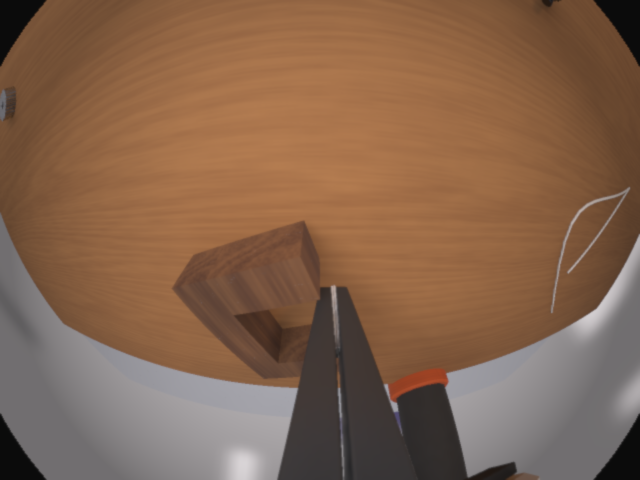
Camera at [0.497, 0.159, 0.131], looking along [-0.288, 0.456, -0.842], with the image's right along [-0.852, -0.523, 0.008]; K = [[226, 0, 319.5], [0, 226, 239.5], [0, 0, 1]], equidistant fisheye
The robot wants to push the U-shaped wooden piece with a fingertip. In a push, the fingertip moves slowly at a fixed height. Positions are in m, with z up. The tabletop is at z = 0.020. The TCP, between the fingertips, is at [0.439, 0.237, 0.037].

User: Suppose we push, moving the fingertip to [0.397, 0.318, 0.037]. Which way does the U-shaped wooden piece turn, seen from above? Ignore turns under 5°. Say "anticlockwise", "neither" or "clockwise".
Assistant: clockwise

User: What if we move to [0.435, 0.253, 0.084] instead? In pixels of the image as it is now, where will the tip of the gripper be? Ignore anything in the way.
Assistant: [325, 377]

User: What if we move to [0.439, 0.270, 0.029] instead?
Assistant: [306, 311]
